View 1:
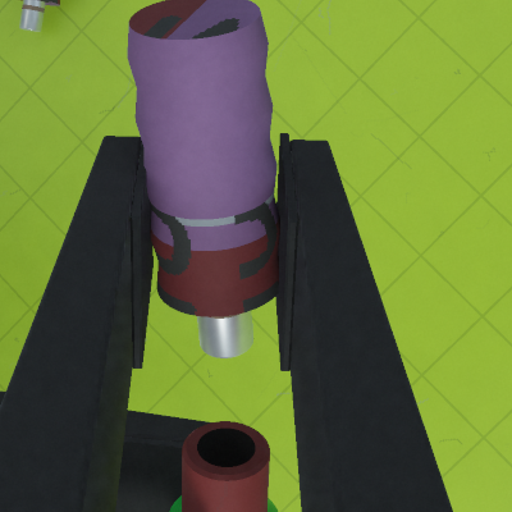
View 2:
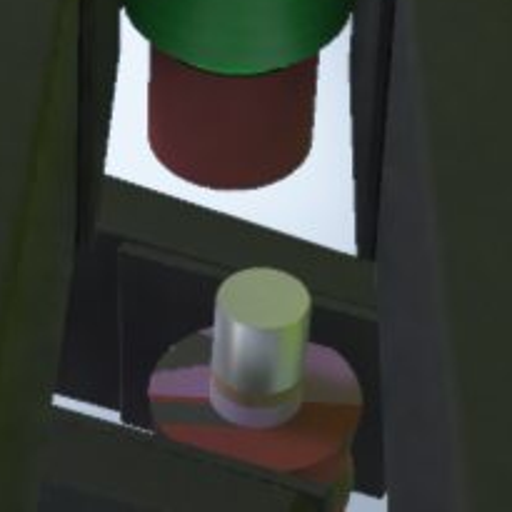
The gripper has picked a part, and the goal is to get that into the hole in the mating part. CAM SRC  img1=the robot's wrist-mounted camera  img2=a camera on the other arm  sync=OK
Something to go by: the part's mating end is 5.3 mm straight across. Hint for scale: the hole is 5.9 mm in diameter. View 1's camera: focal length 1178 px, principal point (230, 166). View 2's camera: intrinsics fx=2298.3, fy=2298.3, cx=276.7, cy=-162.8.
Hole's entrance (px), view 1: (226, 447)
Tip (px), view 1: (226, 342)
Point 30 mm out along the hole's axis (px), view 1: (233, 184)
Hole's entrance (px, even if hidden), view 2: (229, 138)
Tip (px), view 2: (264, 297)
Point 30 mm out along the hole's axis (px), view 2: (211, 503)
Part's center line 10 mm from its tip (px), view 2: (252, 431)
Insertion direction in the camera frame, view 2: [0.05, -0.82, -0.57]
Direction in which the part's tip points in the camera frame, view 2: [0.07, -0.87, -0.49]
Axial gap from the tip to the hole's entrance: 11.0 mm
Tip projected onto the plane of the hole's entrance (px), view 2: (273, 153)
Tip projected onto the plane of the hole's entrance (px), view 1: (224, 430)
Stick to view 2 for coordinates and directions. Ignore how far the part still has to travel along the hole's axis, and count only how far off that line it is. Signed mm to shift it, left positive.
2.4 mm
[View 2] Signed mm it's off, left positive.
-2.4 mm
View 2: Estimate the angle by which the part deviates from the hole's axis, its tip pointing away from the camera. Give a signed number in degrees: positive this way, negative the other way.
5.9
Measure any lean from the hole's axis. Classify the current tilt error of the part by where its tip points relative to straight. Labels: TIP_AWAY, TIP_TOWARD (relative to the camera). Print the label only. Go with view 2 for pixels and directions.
TIP_AWAY
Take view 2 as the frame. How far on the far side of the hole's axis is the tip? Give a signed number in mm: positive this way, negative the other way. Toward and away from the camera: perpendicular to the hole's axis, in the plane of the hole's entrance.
-0.9
